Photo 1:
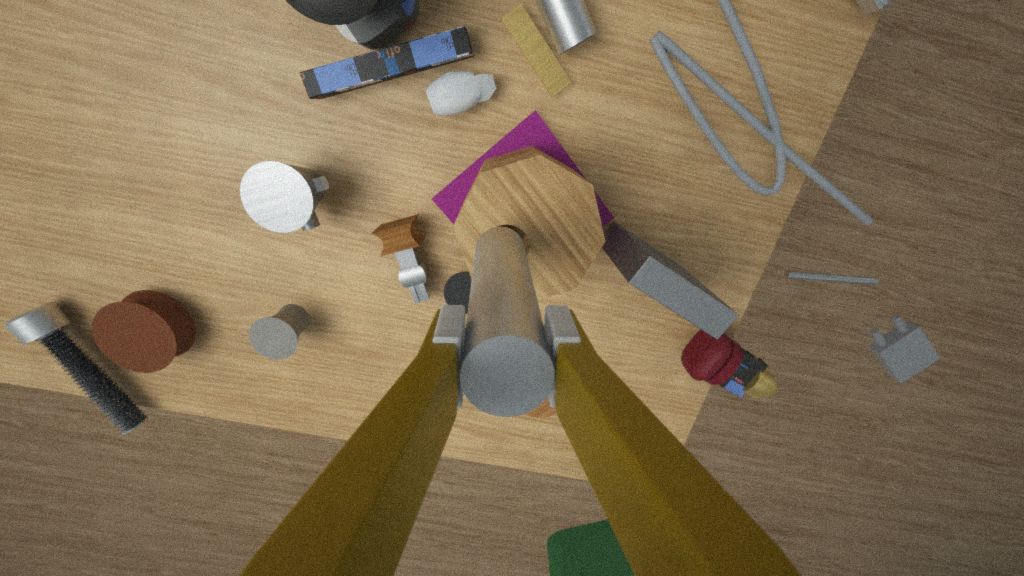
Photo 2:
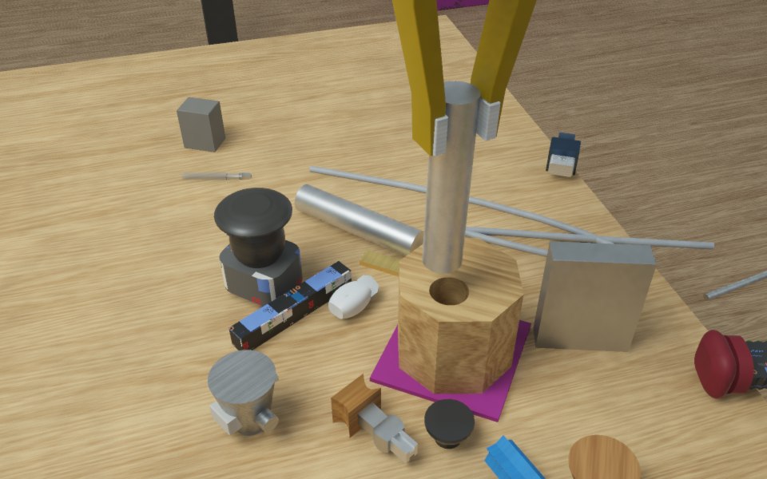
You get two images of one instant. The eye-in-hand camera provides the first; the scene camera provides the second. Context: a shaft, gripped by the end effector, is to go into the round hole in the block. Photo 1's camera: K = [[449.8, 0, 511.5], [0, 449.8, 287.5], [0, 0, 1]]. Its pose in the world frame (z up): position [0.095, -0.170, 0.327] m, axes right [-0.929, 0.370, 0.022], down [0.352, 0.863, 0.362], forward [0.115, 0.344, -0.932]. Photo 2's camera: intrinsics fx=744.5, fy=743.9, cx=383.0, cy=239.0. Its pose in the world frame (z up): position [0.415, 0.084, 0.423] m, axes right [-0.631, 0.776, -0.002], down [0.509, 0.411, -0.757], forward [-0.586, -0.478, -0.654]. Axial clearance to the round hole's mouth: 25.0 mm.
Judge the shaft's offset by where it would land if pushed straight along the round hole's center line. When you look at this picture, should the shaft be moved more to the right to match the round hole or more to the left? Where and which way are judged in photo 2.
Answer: right
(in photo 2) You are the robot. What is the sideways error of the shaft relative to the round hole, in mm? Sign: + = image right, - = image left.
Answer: -6 mm
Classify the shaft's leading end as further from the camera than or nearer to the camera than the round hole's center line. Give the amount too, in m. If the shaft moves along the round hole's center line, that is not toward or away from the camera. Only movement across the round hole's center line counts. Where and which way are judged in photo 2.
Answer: 0.002 m further
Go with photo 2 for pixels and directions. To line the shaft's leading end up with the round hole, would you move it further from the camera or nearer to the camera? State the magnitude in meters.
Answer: 0.002 m nearer
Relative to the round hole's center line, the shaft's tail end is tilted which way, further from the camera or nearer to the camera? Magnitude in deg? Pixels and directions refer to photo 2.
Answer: 0.6° further
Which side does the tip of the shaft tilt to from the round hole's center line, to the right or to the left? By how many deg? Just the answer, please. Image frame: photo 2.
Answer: 0.9° left
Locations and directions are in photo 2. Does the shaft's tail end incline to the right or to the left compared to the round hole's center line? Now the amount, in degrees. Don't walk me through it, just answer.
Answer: 0.9° right
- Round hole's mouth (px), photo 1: (506,247)
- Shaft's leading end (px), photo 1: (500,250)
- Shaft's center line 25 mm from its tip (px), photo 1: (501,265)
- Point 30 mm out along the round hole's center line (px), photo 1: (507,263)
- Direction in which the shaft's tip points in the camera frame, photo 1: [-0.04, -0.36, 0.93]
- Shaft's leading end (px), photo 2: (442,260)
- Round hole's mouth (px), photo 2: (449,291)
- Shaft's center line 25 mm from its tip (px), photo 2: (444,229)
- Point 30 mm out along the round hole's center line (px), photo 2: (451,257)
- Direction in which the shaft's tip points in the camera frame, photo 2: [-0.01, 0.76, 0.65]
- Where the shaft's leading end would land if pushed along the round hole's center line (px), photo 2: (440,288)
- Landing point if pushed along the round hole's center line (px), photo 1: (500,238)
